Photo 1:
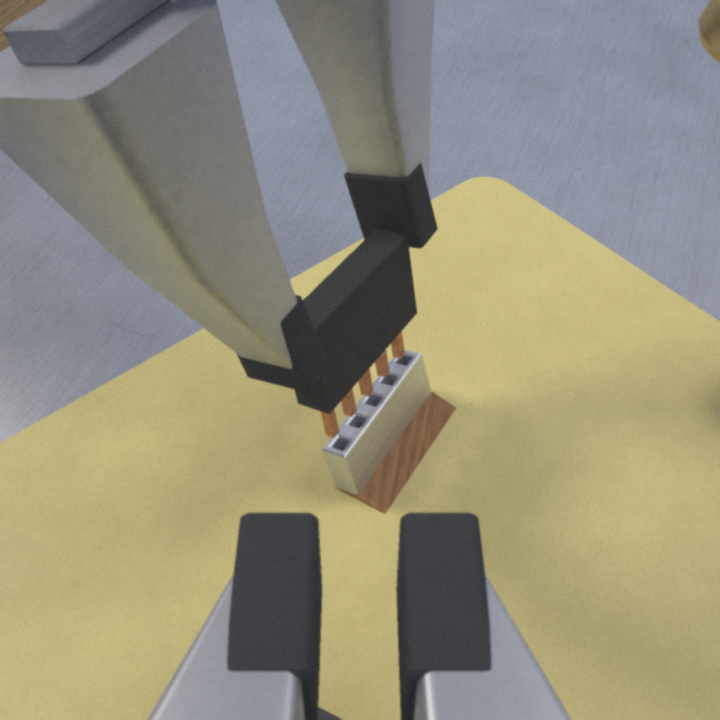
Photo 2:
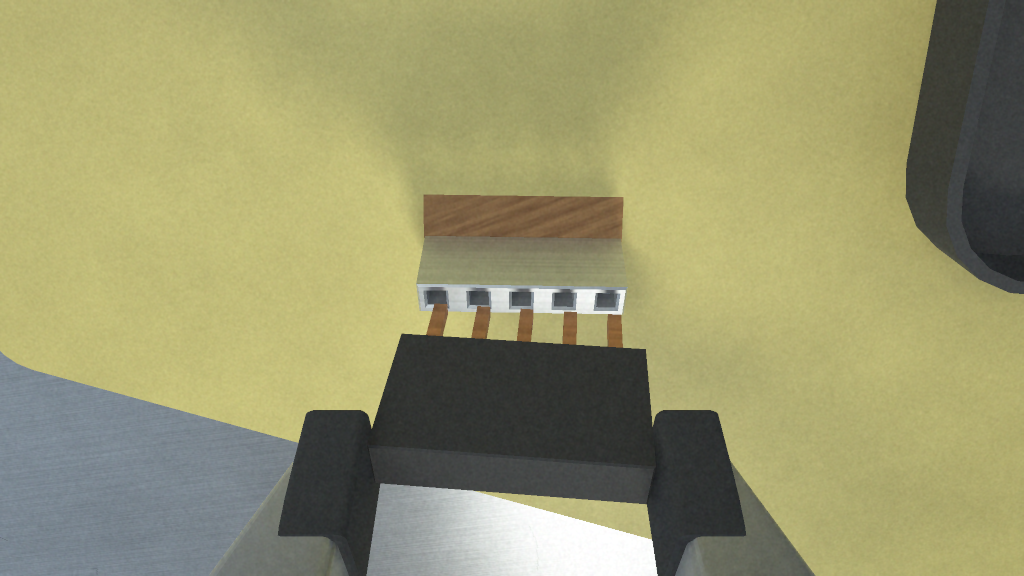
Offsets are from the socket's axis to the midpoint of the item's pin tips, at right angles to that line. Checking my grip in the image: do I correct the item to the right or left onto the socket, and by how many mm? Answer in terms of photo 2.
Left, 1 mm
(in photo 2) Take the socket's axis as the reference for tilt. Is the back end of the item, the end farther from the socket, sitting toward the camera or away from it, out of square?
Toward the camera
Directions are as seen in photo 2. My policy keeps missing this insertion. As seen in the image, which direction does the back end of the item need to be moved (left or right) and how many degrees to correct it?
Right, 4 degrees
